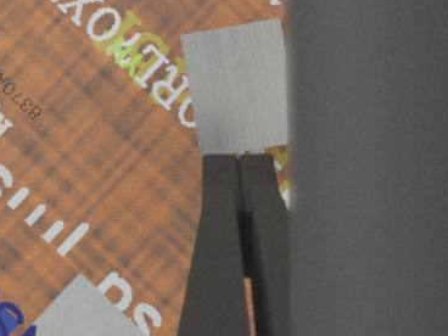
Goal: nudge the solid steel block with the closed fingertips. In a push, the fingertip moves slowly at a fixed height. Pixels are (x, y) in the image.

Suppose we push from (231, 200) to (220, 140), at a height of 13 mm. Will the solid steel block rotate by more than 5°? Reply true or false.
true
